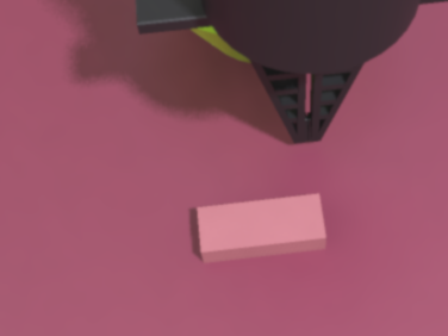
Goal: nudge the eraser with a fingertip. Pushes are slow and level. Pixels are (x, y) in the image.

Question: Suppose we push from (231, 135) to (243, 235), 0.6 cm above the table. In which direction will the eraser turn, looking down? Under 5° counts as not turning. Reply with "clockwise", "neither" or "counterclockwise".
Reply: counterclockwise
